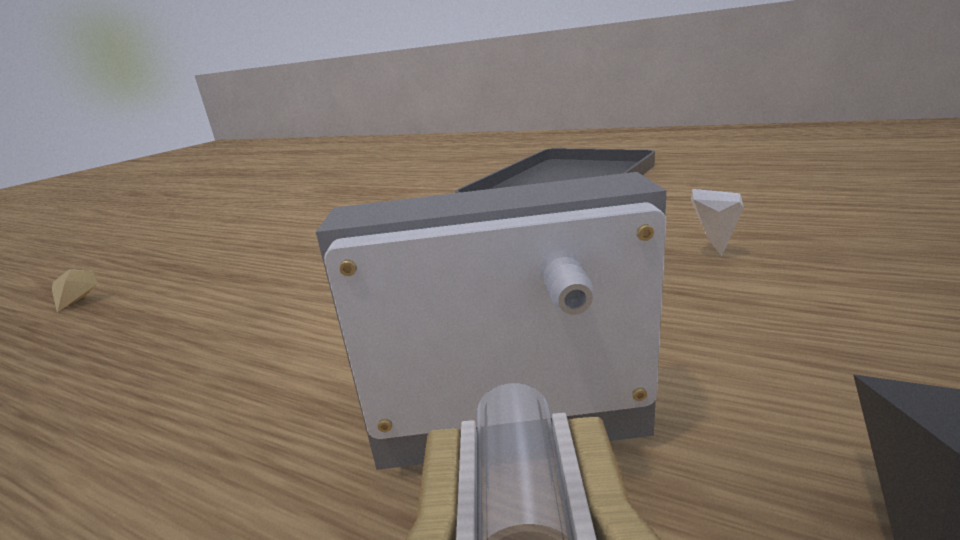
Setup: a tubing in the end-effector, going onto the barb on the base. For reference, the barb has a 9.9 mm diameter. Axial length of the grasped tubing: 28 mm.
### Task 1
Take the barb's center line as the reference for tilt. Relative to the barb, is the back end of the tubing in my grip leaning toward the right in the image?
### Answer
No
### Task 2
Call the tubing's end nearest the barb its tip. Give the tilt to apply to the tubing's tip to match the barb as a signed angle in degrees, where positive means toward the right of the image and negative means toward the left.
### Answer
-3°
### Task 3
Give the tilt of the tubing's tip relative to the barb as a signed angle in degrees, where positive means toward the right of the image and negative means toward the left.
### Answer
+3°
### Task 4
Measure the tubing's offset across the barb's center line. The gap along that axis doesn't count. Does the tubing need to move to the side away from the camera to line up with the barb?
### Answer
No
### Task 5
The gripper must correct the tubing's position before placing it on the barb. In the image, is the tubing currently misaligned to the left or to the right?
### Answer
To the left
